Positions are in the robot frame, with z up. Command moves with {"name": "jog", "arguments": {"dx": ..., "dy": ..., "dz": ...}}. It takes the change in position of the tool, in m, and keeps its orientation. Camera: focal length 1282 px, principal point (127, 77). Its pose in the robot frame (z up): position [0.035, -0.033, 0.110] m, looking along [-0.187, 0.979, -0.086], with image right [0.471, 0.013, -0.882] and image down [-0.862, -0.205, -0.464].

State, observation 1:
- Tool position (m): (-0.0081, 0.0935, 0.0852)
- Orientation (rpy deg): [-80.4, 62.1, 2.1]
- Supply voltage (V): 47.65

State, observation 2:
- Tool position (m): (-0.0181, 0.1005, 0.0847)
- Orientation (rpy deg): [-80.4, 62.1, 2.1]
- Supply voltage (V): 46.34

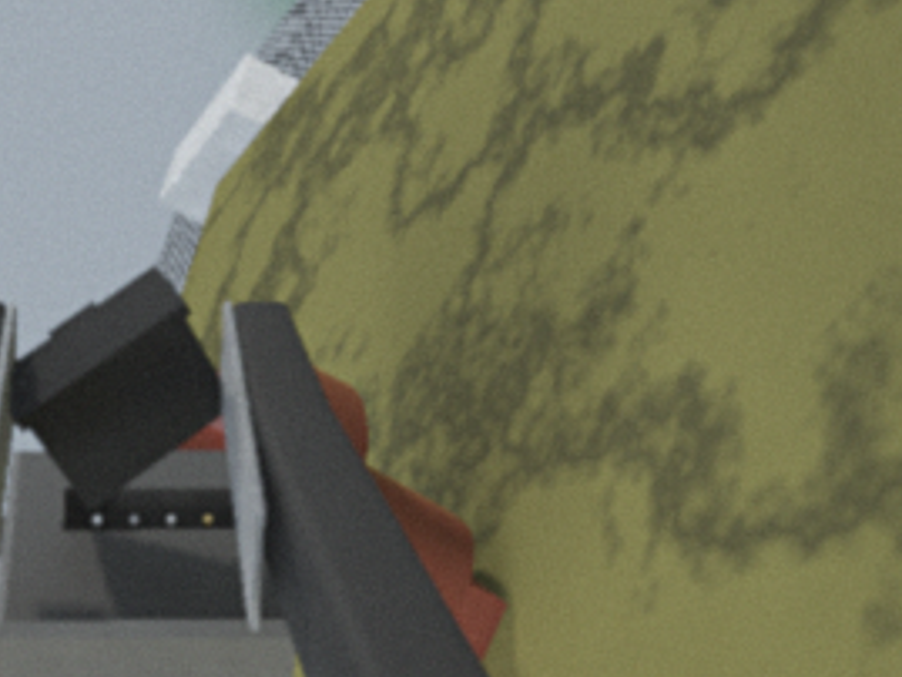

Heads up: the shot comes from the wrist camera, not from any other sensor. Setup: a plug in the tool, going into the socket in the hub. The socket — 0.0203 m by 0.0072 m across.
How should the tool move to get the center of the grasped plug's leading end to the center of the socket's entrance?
{"name": "jog", "arguments": {"dx": -0.0068, "dy": -0.0012, "dz": -0.0038}}
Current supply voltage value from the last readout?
46.34 V
